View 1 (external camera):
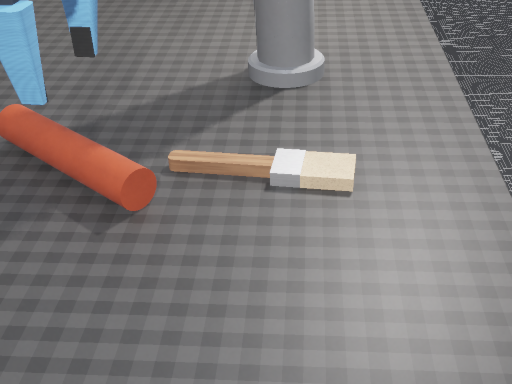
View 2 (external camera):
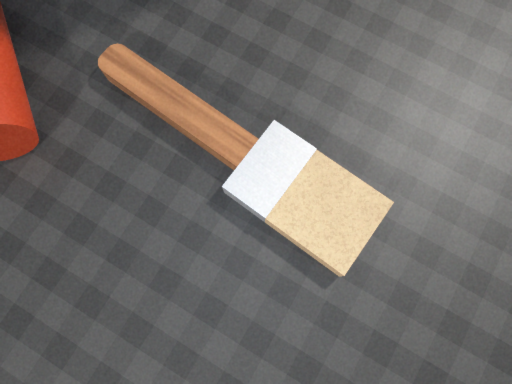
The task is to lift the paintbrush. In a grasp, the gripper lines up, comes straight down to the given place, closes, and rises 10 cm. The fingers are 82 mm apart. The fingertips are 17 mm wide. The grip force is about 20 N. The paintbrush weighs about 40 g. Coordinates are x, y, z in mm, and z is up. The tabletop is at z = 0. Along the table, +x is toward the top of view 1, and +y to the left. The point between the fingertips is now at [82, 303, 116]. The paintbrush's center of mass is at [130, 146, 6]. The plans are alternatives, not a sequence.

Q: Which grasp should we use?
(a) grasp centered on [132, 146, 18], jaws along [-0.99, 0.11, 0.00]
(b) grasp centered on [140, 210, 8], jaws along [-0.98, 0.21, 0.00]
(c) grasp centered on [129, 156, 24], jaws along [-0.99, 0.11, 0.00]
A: (b)
